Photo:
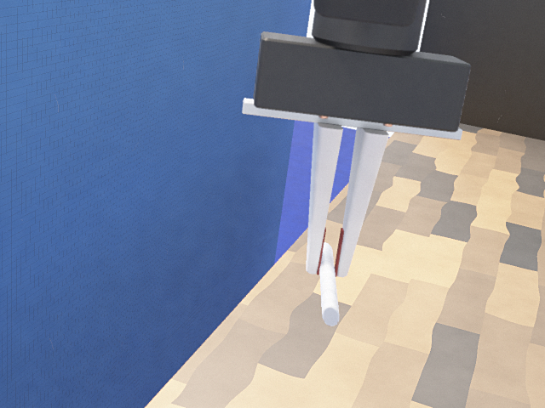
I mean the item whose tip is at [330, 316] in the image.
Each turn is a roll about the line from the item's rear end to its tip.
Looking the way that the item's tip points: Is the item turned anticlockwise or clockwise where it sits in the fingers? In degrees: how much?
21° clockwise
